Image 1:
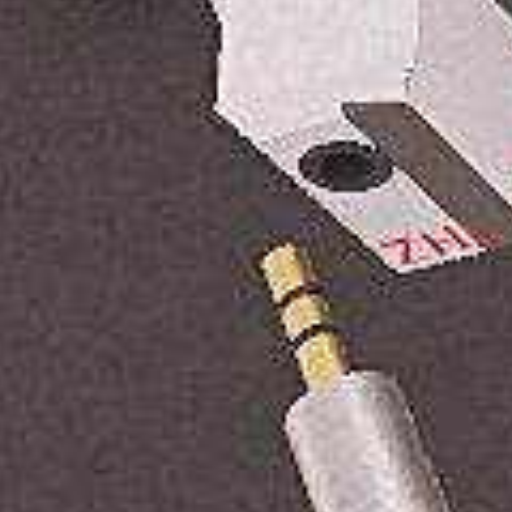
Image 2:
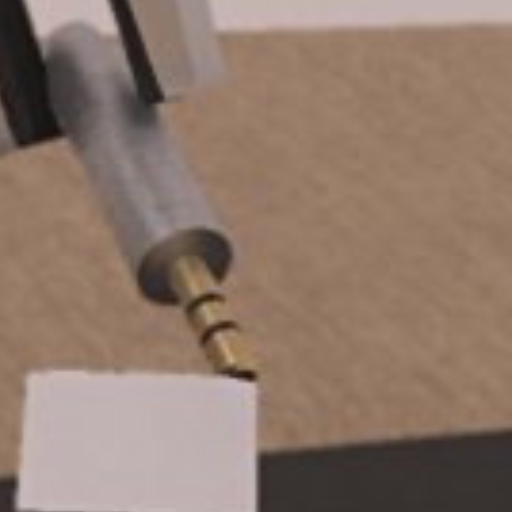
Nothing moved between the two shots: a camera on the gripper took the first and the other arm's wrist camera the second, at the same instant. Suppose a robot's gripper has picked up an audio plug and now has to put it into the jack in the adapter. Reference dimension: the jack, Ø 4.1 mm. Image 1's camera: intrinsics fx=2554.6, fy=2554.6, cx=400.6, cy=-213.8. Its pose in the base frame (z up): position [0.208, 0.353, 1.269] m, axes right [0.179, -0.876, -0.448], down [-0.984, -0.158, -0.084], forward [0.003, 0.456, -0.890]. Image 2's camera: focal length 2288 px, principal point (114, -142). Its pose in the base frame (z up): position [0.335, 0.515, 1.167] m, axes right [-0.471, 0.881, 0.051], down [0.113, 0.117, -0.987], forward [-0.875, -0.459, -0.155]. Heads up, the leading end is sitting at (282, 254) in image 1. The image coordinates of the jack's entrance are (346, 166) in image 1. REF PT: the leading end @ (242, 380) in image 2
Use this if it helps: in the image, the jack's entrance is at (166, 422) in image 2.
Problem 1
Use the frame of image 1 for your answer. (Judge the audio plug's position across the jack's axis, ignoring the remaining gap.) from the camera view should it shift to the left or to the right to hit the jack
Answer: to the right
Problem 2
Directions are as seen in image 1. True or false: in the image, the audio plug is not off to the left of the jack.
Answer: False
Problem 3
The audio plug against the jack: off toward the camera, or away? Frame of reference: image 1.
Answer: away
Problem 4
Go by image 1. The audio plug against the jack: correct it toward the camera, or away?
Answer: toward the camera
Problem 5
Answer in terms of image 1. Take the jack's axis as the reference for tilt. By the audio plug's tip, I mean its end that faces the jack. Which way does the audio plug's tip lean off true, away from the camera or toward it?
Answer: Away
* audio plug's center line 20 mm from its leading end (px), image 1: (369, 479)
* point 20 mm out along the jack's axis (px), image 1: (336, 409)
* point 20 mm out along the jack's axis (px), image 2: (171, 229)
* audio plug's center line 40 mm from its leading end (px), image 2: (93, 87)
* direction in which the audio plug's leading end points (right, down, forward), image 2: [0.31, 0.52, -0.80]
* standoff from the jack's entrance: 0.5 cm
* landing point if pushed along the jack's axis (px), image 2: (242, 435)
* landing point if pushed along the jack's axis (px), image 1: (286, 193)
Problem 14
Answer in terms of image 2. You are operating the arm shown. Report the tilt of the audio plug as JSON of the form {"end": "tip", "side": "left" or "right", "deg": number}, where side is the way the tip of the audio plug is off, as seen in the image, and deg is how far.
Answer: {"end": "tip", "side": "right", "deg": 20}
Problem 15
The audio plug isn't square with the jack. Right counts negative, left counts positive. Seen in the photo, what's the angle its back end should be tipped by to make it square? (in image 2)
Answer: -20°
